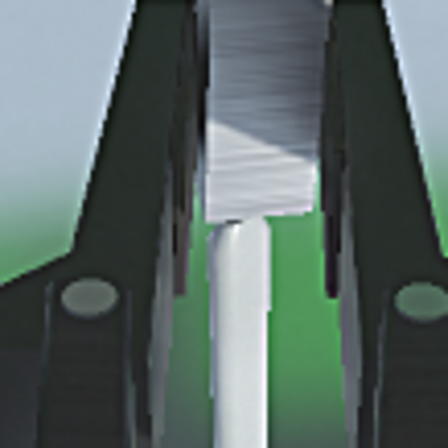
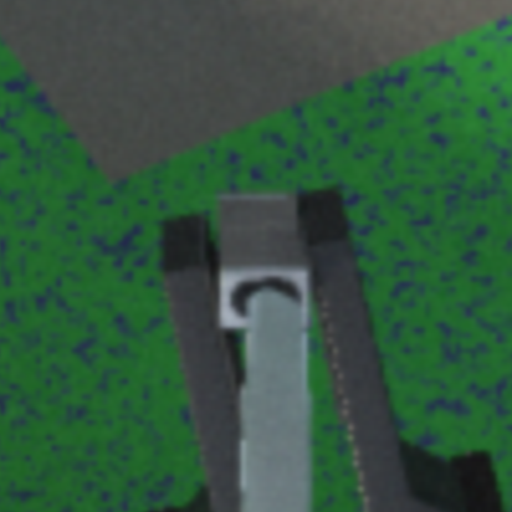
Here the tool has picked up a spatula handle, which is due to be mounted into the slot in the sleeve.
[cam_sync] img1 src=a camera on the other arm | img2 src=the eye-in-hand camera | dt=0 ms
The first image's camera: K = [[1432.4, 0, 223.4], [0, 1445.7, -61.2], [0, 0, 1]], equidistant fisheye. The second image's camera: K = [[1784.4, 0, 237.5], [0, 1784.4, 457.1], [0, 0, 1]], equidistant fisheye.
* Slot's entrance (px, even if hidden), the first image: [252, 193]
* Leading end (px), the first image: [238, 214]
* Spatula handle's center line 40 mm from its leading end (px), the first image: [240, 397]
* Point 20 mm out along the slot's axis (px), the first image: [246, 300]
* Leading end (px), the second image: [276, 302]
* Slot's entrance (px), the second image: [266, 299]
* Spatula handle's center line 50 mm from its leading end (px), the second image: [276, 431]
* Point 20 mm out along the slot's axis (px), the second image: [271, 348]
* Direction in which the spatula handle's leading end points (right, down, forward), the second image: [0.02, -0.40, 0.91]
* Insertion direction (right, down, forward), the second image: [-0.03, -0.44, 0.90]
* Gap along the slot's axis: 4.8 mm
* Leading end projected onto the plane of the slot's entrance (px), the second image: [275, 291]
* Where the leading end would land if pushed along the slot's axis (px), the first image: [239, 187]

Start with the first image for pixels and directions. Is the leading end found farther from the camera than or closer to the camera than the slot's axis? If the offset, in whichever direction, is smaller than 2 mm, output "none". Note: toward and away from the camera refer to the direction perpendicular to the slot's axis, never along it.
none

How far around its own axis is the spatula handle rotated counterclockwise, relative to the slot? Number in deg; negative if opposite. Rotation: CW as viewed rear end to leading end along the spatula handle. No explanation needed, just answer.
-25

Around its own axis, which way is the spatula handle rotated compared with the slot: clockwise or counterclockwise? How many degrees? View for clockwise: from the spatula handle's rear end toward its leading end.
Clockwise, 25 degrees

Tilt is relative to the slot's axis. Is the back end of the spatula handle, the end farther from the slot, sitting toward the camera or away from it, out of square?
Away from it

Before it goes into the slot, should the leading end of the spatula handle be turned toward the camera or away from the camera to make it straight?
away

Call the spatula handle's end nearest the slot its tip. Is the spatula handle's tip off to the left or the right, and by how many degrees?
The left, 2°

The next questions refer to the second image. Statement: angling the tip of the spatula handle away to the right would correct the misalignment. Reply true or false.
false

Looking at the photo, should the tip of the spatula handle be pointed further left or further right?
It should be pointed further left.

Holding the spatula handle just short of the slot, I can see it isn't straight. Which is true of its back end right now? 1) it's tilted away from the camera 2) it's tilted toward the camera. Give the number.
2

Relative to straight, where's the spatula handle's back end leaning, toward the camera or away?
It's leaning toward the camera.

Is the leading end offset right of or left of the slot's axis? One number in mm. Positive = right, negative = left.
1.6

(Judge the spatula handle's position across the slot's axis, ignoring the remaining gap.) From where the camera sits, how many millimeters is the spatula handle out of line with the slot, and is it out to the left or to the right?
1.6 mm, to the right
